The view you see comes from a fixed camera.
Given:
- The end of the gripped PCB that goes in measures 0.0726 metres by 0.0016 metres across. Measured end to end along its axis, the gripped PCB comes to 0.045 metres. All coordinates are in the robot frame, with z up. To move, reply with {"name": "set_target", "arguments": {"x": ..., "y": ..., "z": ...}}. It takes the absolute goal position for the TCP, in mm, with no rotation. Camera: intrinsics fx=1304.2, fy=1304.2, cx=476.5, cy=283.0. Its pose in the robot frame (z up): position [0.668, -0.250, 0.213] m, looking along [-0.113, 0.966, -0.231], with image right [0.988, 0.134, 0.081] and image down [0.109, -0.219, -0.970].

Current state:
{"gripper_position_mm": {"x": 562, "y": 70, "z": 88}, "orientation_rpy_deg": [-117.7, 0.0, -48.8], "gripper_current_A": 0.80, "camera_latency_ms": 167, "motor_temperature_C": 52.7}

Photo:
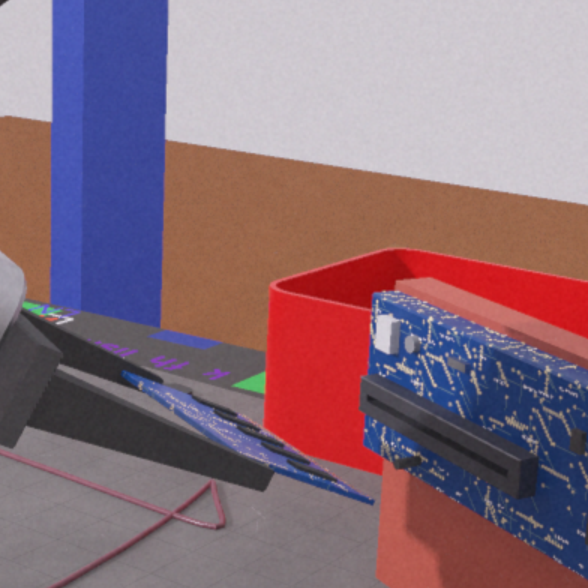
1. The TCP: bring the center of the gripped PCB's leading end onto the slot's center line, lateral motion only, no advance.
{"name": "set_target", "arguments": {"x": 562, "y": 70, "z": 88}}
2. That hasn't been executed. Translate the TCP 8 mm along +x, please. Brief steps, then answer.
Now at {"x": 562, "y": 70, "z": 88}
Move by {"x": 8, "y": 0, "z": 0}
x: 562 + 8 = 570
y: 70 + 0 = 70
z: 88 + 0 = 88
Answer: {"name": "set_target", "arguments": {"x": 570, "y": 70, "z": 88}}
